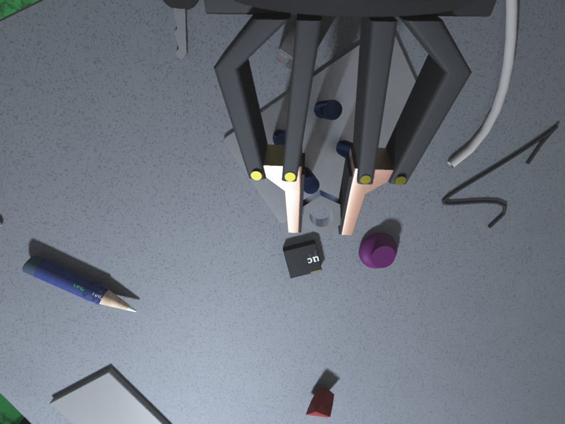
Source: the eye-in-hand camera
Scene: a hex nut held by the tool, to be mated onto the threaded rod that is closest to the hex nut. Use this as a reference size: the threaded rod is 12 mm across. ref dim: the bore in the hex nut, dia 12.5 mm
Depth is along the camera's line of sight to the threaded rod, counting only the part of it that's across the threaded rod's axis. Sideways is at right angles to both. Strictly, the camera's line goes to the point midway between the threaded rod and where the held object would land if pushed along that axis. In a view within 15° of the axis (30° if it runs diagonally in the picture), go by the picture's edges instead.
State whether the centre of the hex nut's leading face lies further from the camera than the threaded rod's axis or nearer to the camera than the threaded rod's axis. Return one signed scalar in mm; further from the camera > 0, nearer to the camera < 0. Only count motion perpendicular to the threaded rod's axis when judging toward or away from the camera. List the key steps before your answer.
Leading end at (320, 208), threaded rod at (310, 185)
Gap along the axis ≈ 35.3 mm
Pushed straight on, it lands at (310, 191)
Its miss has a component of 5.3 px further from the camera
Scale that way ≈ 1.46 px/mm
Offset = 5.3 / 1.46 = 3.6 mm
Final answer: 3.6
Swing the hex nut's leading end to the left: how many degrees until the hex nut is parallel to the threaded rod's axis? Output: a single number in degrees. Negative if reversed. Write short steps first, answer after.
Leading end at (320, 208)
10 mm back along its center line: (321, 215)
If it were straight, that would be at (324, 214)
The difference has a component of 2.6 px to the left
At about 1.94 px/mm, that's 2.6 / 1.94 = 1.3 mm
Its back end leans asin(1.3 / 10) = 7° that way, so its leading end points to the right
Final answer: 7
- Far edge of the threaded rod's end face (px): (315, 192)
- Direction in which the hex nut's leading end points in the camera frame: [0.06, -0.38, 0.92]
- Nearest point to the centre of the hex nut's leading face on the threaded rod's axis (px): (320, 201)
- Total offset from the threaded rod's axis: 4.2 mm
